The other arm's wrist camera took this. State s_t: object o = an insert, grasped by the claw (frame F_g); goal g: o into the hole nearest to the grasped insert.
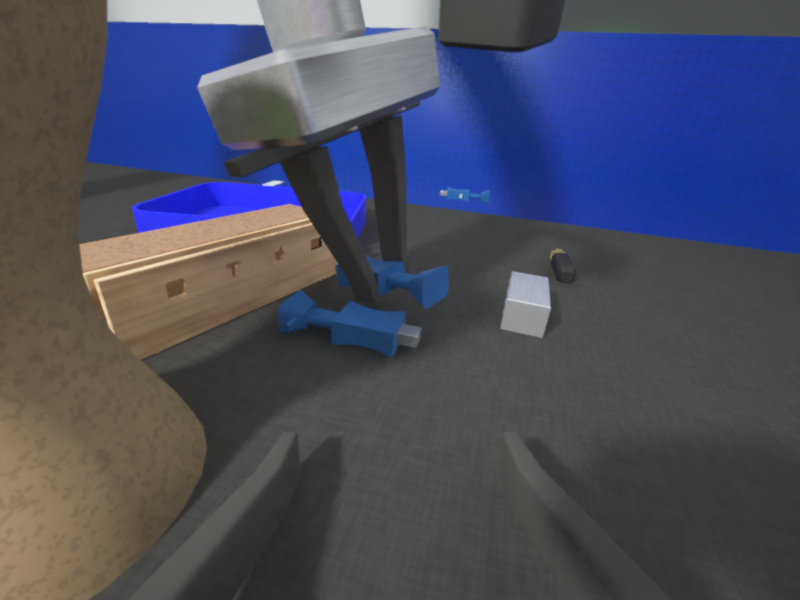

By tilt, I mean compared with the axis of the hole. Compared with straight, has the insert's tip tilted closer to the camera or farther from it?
Farther from the camera.

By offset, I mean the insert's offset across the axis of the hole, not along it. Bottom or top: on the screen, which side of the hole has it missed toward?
bottom

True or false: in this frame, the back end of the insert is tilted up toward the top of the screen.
True

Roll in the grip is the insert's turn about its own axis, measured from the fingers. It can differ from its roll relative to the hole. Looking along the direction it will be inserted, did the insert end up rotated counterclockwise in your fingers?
No
